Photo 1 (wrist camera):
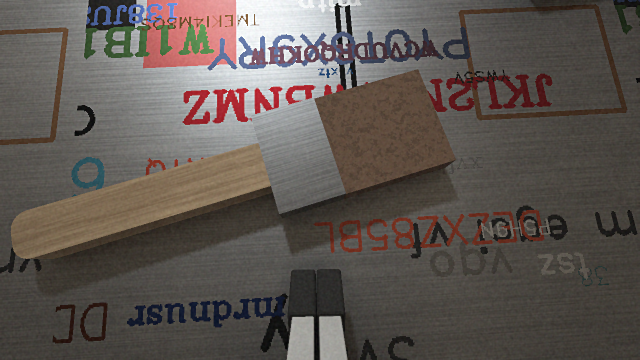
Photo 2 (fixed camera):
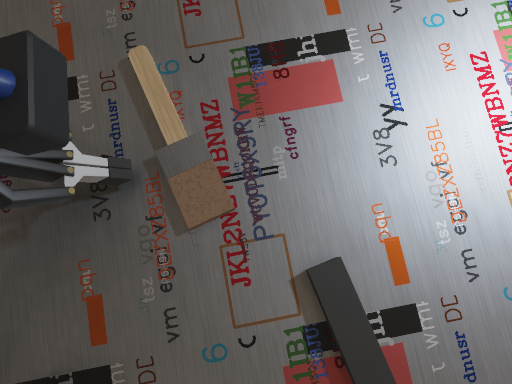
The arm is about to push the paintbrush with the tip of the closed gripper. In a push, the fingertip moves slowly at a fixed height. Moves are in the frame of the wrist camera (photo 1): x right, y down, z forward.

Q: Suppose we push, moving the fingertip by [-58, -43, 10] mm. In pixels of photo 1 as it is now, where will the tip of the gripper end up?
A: [167, 173]

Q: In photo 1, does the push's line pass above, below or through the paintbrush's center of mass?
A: Below it

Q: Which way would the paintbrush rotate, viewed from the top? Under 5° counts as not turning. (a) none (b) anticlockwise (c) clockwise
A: c
